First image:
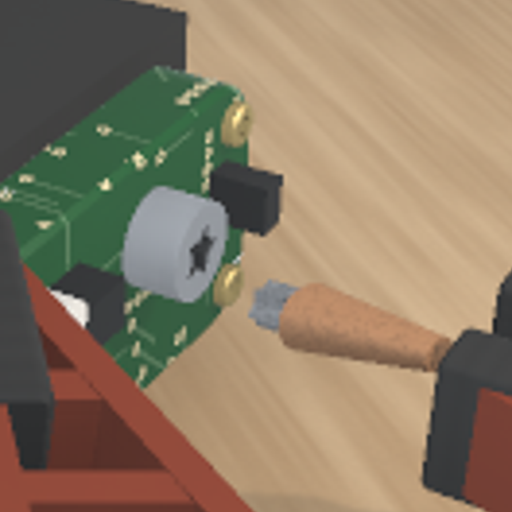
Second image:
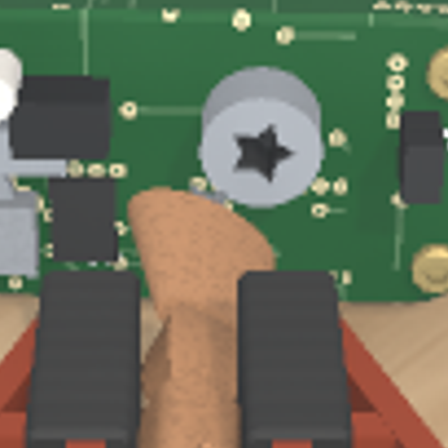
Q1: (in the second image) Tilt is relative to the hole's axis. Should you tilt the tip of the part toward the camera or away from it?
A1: toward
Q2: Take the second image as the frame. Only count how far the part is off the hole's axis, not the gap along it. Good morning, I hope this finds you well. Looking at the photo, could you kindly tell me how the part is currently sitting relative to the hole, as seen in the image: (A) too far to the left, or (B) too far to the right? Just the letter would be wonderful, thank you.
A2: A
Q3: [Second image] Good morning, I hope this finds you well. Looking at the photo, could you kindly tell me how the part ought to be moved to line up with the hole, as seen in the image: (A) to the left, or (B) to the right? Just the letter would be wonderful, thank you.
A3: B
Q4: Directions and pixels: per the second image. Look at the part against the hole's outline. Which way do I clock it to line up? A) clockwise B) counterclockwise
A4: B
